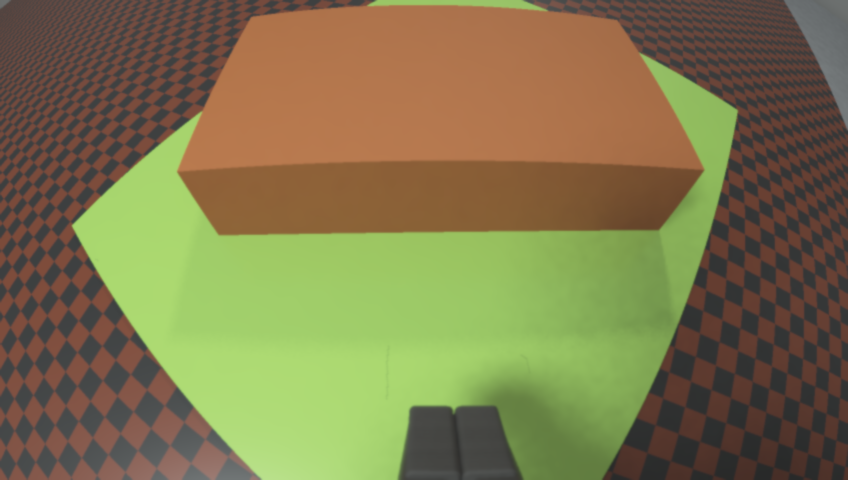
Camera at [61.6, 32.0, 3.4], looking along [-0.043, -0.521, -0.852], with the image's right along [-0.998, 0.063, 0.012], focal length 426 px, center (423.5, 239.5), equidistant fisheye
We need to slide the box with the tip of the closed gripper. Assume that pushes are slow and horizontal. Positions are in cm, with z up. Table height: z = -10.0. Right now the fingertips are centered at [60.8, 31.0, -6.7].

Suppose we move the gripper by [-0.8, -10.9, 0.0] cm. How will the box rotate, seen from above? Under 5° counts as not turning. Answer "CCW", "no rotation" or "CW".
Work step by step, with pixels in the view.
The push goes from [452, 429] to [446, 103].
In the view, it goes mostly up.
The center of mass is at [442, 102]. Projected to the push's height, it's at [444, 76].
The push's line passes through the center of mass.
Pushing up, through the center of mass, slides it with almost no turn.
Answer: no rotation
